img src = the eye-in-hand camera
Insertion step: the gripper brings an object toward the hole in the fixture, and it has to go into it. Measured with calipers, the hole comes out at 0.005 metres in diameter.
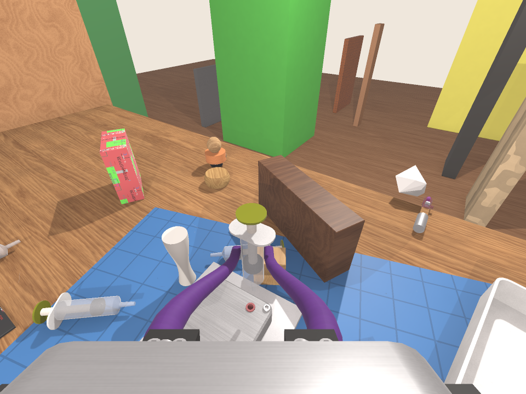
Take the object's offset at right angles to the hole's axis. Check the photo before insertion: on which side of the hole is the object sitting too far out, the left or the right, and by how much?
The right, 3.6 mm

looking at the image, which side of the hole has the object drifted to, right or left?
right

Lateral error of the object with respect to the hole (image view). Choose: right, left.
Right

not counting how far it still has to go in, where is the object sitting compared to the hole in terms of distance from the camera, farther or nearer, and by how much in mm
farther, 1.4 mm

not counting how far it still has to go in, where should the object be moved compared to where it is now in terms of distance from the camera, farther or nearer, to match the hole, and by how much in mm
nearer, 1.4 mm
